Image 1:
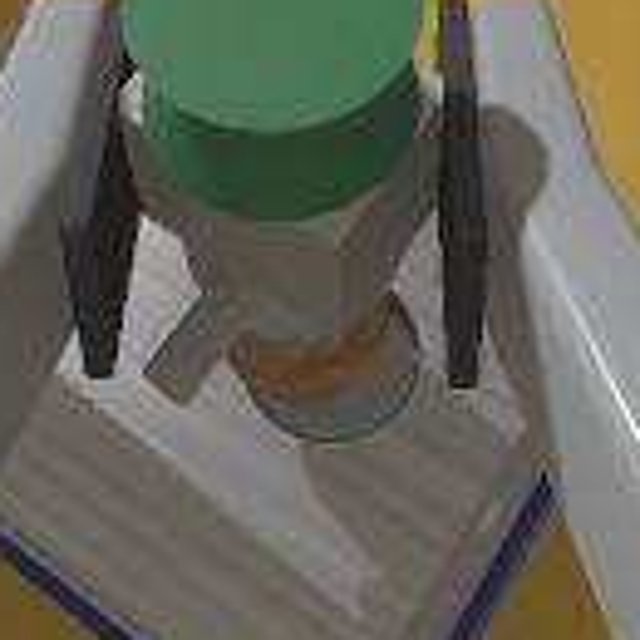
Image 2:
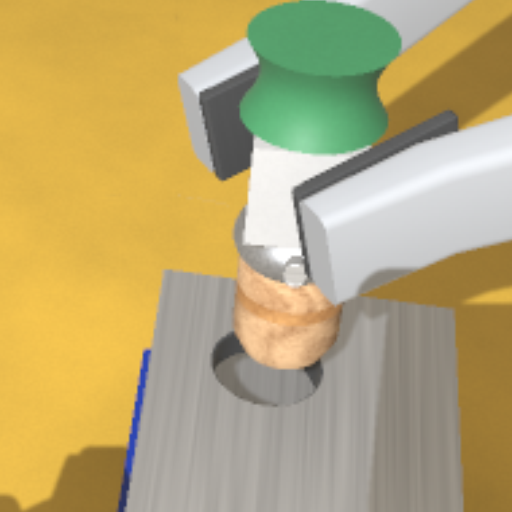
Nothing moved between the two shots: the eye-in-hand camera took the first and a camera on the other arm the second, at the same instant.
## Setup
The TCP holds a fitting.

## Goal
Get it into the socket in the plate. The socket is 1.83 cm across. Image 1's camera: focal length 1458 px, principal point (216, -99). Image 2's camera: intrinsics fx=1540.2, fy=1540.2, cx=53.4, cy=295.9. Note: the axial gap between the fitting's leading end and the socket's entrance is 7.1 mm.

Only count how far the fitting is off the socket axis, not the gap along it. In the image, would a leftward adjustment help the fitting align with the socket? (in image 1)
No
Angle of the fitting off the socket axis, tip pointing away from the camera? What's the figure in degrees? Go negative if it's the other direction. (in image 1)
1
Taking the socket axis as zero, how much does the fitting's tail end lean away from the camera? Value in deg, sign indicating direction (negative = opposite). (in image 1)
-1
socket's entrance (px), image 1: (329, 352)
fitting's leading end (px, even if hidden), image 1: (302, 331)
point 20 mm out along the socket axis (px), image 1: (306, 266)
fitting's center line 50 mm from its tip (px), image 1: (276, 54)
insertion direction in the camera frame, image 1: [0.17, 0.64, 0.75]
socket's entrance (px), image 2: (267, 365)
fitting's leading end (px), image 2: (283, 342)
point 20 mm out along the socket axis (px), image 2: (284, 278)
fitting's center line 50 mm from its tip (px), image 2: (317, 80)
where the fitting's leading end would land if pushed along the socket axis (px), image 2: (277, 371)
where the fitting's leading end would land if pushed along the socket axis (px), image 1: (310, 359)
